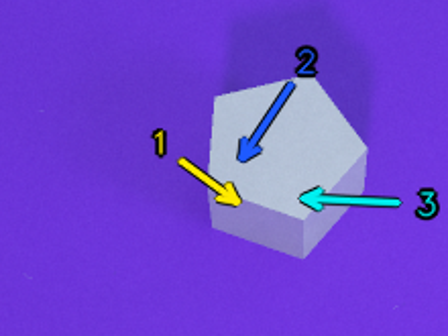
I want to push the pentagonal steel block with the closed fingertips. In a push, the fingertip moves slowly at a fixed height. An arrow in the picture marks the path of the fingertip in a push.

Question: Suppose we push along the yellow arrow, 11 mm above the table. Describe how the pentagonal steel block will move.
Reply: It slides, and turns counterclockwise by about 25° (seen from above).
